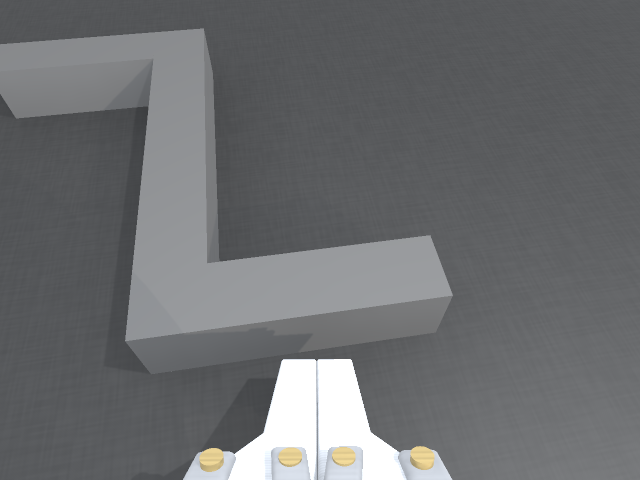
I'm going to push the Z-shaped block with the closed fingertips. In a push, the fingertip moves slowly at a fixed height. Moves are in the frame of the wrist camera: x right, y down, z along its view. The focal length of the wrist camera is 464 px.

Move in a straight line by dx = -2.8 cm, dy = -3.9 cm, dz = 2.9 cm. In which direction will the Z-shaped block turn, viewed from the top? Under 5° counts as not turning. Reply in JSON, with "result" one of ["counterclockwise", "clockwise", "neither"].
{"result": "neither"}

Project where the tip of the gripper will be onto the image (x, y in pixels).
(235, 248)

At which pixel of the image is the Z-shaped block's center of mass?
(182, 165)

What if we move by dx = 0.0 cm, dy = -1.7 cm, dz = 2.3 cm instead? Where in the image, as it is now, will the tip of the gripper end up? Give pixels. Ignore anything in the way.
(317, 315)

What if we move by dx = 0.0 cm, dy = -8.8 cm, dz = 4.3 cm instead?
(317, 117)
